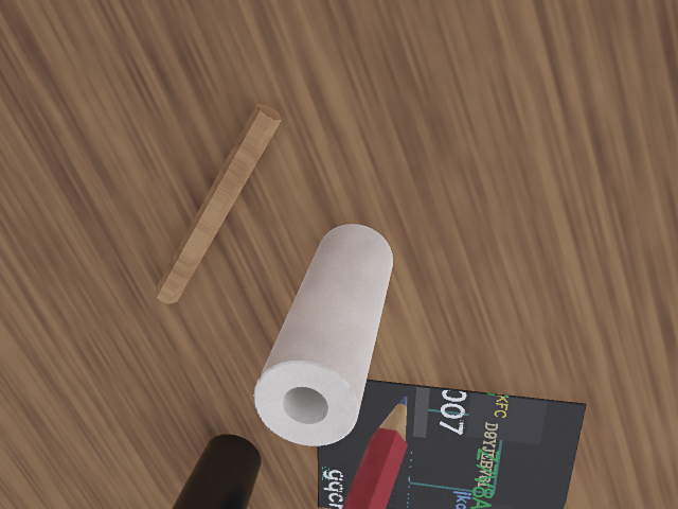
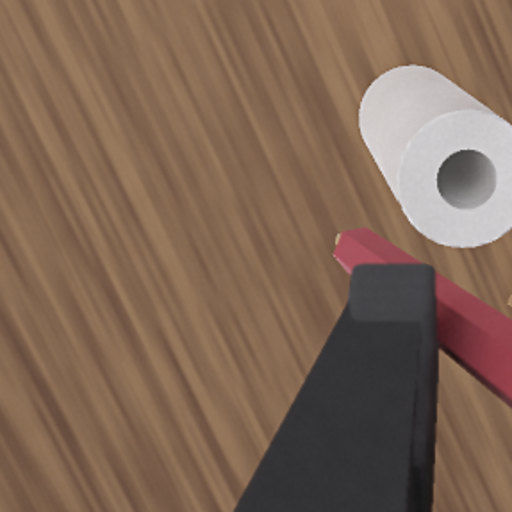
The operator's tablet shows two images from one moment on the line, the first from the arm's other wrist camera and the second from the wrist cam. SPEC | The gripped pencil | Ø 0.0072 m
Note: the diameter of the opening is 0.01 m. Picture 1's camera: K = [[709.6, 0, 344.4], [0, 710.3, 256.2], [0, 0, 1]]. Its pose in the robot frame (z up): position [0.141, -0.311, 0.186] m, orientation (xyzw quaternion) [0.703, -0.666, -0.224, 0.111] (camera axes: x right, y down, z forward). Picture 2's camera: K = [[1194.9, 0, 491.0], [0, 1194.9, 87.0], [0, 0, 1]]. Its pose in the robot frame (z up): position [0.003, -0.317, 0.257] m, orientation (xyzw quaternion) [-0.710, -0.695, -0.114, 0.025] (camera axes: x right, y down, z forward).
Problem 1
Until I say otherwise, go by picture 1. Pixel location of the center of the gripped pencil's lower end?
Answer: (405, 397)
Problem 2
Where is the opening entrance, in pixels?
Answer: (305, 405)
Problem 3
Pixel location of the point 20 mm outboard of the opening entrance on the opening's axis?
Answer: (282, 473)
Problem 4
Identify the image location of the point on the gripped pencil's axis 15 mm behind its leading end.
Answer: (385, 451)
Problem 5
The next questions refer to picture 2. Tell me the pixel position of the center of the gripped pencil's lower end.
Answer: (337, 236)
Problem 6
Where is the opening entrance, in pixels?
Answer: (466, 179)
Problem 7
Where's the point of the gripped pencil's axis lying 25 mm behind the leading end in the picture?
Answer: (378, 265)
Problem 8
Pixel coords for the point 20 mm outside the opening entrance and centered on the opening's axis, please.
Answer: (491, 206)
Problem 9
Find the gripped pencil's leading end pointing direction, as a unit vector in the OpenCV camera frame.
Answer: [-0.35, -0.05, 0.94]
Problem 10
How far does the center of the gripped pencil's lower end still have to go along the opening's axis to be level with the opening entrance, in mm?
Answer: 3 mm
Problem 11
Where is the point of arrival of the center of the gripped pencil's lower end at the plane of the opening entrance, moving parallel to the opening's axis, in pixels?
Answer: (336, 231)
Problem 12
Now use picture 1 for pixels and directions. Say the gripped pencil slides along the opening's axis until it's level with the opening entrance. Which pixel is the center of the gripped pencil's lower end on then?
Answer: (406, 389)
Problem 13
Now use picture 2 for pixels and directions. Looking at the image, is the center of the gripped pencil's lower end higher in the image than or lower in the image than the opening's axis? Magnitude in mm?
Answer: 8 mm lower
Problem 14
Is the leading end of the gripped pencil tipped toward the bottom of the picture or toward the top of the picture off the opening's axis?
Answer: Down
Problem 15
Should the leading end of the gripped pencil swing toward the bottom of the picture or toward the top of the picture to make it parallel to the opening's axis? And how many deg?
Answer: 4.1° up
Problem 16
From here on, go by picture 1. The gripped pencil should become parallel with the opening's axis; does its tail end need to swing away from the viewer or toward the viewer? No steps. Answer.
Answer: Toward
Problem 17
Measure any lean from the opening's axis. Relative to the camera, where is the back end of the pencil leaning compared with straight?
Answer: Away from the camera
